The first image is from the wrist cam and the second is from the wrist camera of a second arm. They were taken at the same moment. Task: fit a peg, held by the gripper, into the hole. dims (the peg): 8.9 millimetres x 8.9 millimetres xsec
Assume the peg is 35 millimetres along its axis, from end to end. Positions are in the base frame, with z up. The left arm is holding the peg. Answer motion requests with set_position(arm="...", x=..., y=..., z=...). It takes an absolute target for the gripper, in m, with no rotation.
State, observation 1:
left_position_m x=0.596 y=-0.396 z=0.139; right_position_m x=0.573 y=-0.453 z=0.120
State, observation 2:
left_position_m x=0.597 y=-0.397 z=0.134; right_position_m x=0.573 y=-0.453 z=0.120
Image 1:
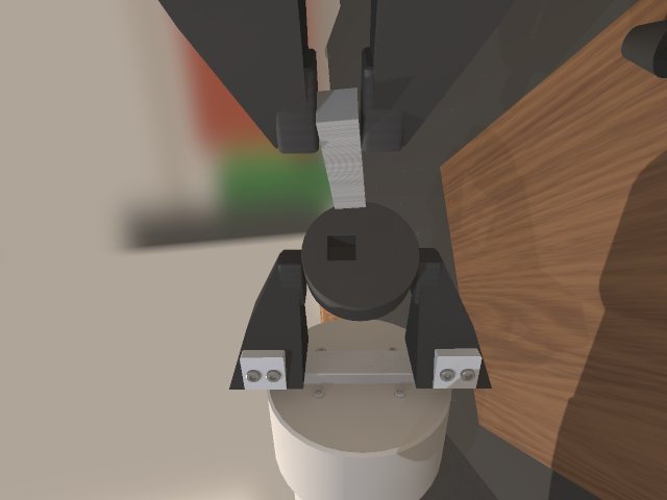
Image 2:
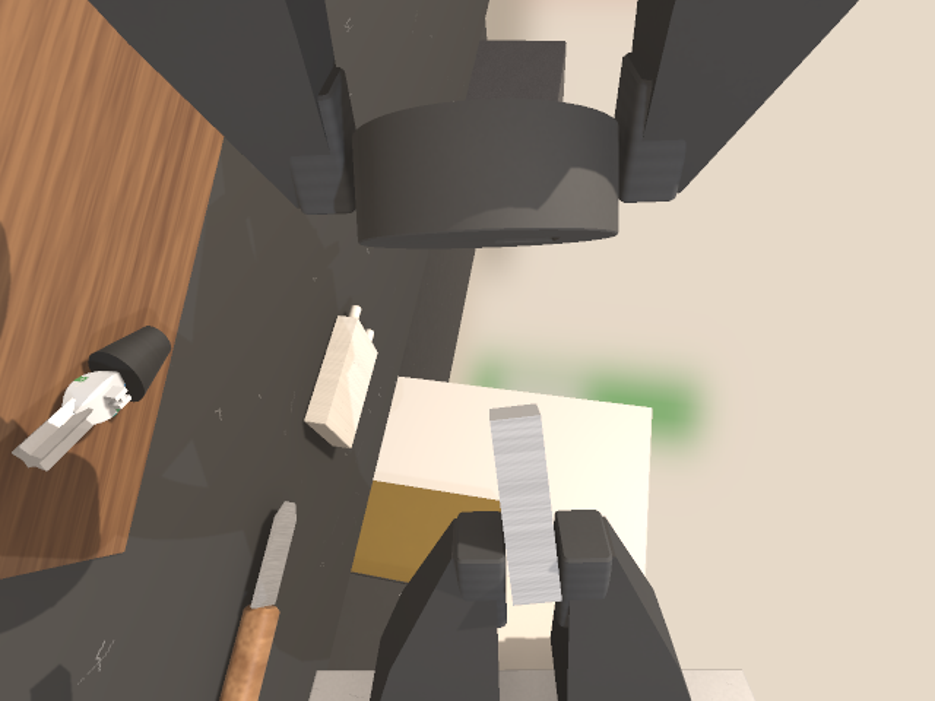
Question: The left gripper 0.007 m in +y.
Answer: set_position(arm="left", x=0.597, y=-0.390, z=0.134)
